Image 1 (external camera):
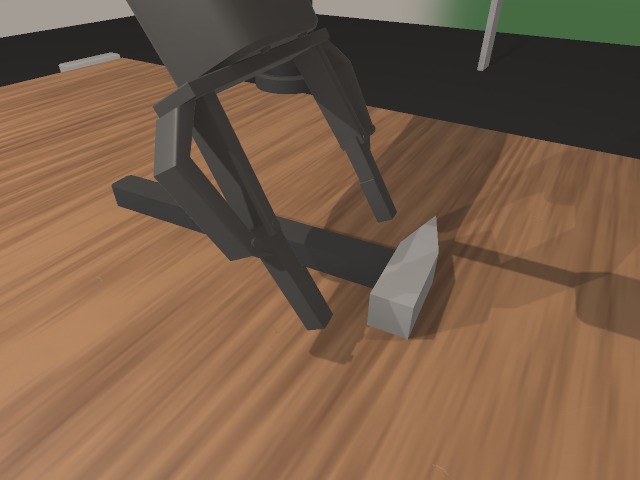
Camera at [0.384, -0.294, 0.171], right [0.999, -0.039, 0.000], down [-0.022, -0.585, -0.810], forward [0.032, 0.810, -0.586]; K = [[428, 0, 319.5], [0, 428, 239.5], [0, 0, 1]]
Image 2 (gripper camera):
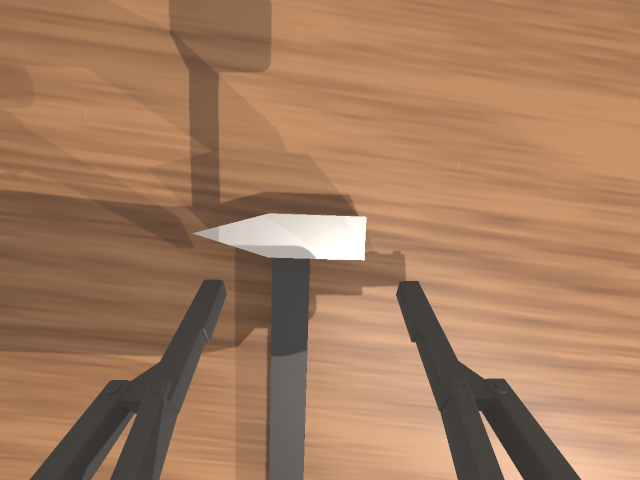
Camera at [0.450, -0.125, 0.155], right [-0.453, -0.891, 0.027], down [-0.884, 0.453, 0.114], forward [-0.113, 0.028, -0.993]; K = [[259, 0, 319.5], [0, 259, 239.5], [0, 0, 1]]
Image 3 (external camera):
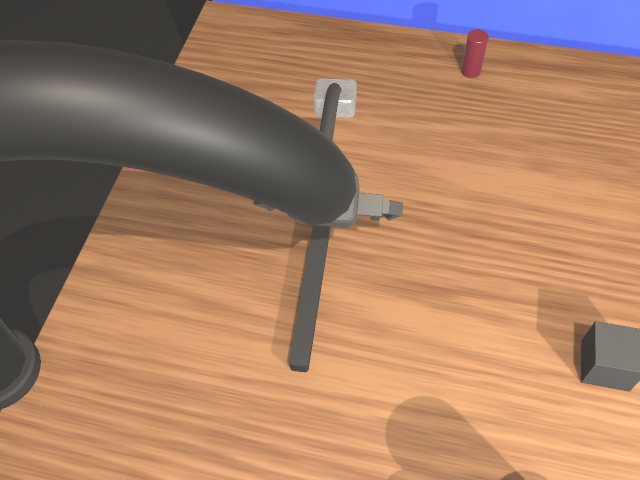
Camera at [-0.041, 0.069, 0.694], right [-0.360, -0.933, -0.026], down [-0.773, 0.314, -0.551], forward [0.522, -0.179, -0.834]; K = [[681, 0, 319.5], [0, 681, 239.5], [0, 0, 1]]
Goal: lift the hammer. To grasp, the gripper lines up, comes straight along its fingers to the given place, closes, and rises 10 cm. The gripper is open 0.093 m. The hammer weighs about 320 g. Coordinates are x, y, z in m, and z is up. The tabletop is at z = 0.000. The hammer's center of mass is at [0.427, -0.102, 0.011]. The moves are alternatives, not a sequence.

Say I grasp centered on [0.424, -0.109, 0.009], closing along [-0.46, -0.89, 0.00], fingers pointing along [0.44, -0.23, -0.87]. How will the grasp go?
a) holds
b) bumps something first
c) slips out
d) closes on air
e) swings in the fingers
a

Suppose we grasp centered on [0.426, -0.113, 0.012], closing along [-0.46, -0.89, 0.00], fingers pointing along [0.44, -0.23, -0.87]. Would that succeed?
Yes.

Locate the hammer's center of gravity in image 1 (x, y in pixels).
[381, 267]

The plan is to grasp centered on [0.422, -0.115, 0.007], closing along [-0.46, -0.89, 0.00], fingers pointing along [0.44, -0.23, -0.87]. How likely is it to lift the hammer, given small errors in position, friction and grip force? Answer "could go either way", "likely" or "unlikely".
likely

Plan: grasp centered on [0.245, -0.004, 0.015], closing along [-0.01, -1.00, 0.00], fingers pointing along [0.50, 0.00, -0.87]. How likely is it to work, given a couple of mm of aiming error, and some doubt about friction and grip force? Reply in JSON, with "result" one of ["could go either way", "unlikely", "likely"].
{"result": "unlikely"}

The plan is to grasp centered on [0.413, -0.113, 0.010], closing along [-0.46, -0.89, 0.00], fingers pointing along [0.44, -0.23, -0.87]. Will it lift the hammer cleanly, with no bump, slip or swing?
Yes
